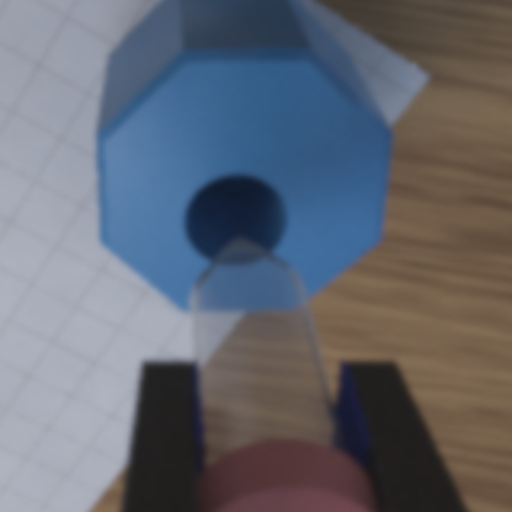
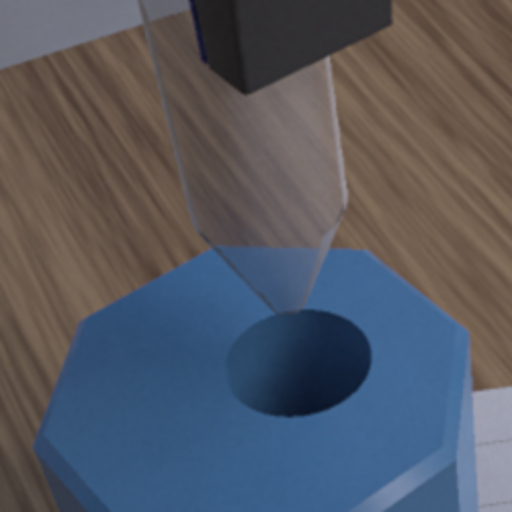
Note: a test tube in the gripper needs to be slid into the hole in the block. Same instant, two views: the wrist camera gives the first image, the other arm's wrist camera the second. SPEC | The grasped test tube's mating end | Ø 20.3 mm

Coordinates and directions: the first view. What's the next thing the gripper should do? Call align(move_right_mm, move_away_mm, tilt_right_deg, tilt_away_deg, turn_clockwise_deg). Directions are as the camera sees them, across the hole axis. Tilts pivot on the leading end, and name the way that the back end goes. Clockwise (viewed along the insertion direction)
align(0.0, 0.0, 0, 0, 0)
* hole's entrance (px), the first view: (235, 221)
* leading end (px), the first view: (240, 250)
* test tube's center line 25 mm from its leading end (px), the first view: (251, 321)
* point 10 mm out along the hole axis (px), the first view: (239, 245)
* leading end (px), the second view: (287, 302)
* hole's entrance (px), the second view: (298, 361)
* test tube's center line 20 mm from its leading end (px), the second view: (266, 191)
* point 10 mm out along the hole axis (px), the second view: (289, 312)
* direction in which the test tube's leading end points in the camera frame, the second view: [0.01, 0.69, 0.73]
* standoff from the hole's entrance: 12 mm
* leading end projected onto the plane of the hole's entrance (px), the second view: (298, 361)
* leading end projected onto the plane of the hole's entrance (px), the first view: (235, 221)
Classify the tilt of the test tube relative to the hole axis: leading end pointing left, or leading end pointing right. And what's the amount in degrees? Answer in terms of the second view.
0°
